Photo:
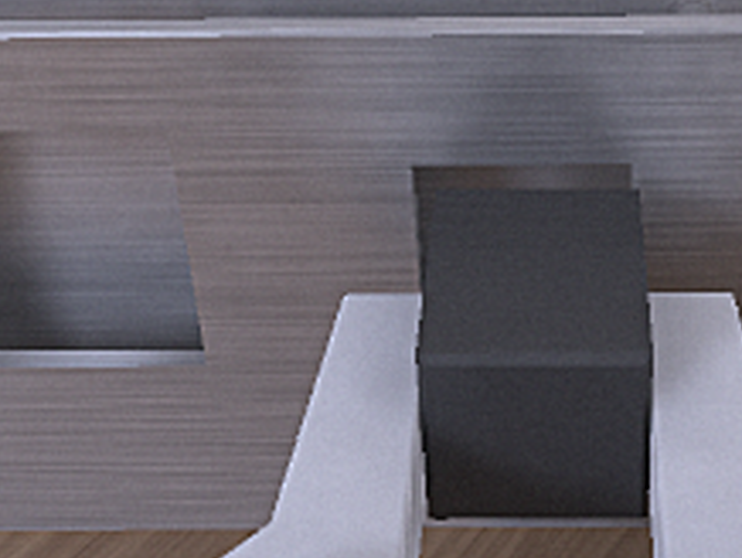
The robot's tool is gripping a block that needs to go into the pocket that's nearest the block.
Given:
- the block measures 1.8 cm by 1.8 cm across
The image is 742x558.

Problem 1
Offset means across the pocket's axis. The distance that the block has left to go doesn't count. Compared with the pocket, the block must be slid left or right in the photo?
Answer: Left
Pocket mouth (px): (524, 251)
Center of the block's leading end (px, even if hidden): (539, 262)
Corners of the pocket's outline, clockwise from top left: (410, 165), (633, 163), (630, 332), (422, 333)
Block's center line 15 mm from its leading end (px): (537, 385)
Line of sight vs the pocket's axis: 40°
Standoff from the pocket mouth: 0.0025 m
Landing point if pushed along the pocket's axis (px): (539, 244)
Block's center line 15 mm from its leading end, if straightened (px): (537, 385)
